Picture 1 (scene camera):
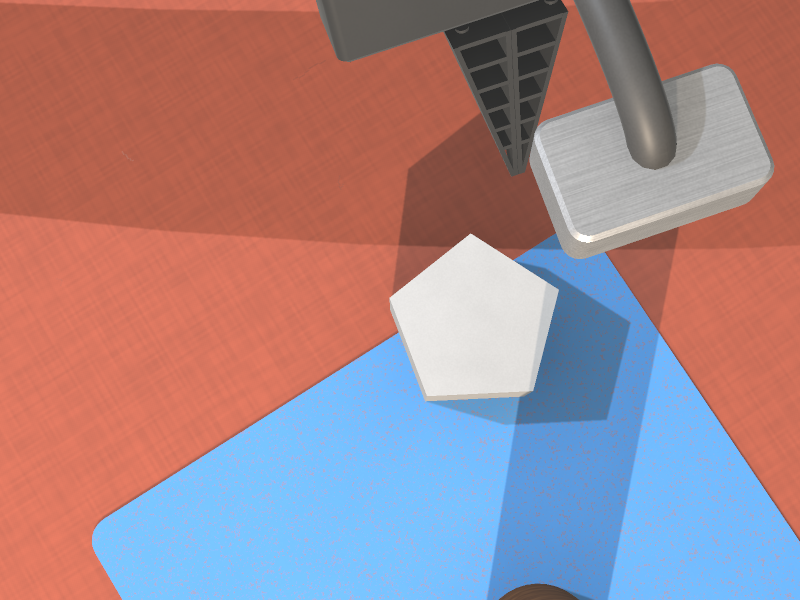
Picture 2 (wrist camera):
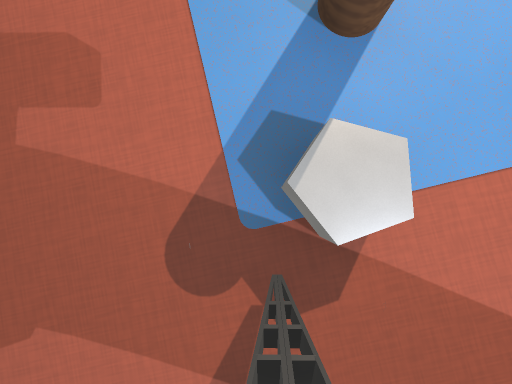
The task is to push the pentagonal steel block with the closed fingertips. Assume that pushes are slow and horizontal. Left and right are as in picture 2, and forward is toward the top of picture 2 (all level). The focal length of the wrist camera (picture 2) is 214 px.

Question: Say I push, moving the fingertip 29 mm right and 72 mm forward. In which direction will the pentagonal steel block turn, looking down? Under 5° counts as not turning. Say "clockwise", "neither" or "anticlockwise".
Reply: clockwise
